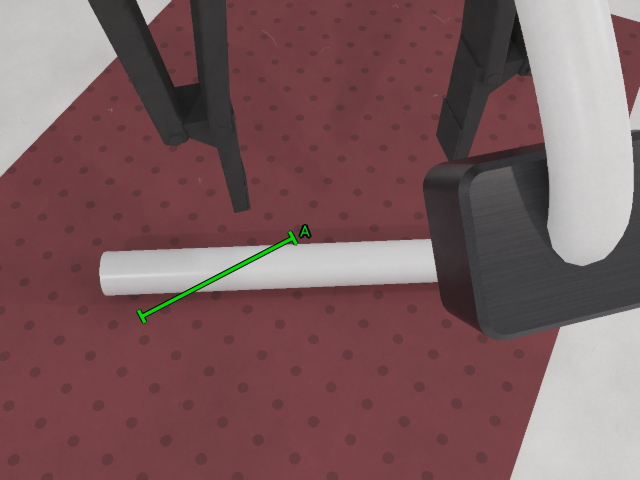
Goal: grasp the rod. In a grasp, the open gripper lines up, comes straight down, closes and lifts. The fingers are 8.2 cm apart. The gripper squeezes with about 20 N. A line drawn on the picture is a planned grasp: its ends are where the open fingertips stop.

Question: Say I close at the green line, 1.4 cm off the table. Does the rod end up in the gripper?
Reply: No.

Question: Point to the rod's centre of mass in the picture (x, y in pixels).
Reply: [287, 266]
